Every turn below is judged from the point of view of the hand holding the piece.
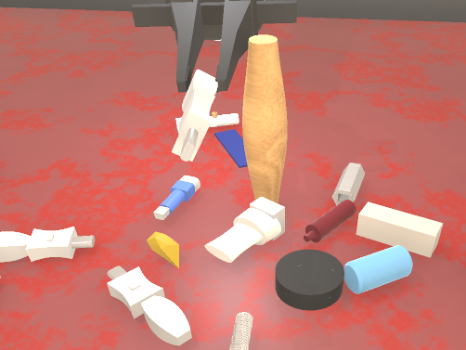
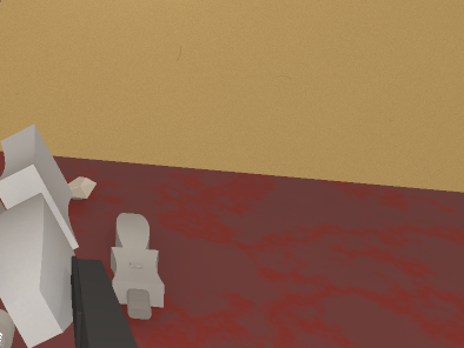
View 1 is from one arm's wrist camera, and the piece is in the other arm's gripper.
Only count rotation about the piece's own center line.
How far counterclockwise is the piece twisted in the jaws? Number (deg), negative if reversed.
29.8

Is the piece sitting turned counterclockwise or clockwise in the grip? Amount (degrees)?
counterclockwise, 29.8°

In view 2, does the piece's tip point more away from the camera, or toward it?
away
